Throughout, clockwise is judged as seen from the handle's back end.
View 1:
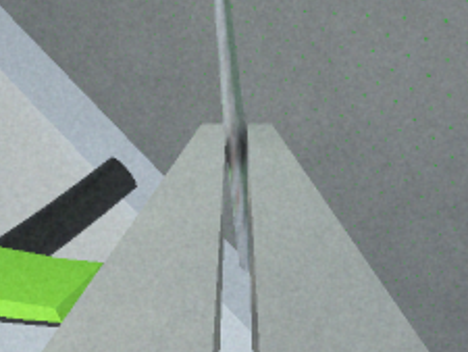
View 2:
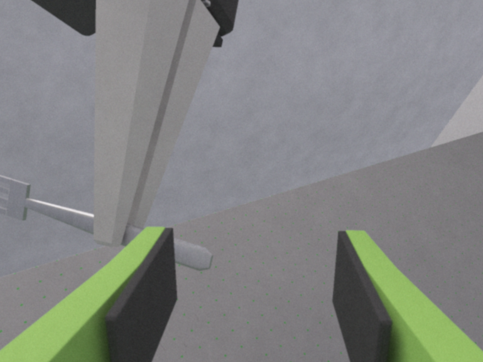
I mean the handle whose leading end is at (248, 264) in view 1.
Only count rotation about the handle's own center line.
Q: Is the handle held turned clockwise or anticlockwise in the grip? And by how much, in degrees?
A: clockwise, 11°

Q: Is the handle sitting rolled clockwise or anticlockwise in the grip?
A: clockwise
